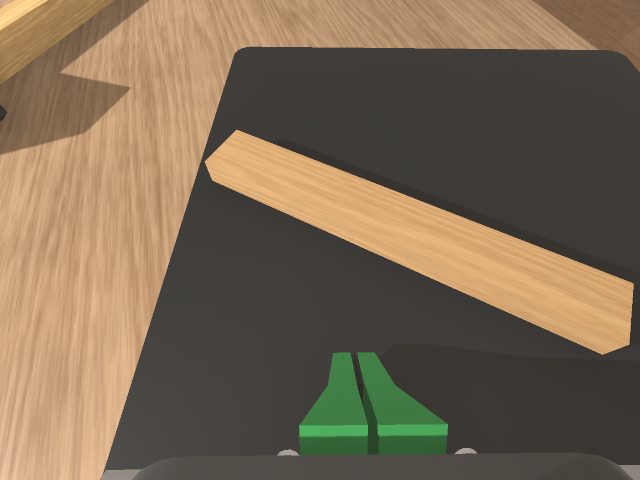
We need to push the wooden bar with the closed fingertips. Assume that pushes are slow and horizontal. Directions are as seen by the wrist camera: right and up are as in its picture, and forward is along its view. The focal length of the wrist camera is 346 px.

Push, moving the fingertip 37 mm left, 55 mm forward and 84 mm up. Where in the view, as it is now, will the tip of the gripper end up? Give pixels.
(268, 156)

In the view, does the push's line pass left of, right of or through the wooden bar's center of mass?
Left of it

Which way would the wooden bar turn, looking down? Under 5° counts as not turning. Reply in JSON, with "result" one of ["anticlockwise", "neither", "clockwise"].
{"result": "clockwise"}
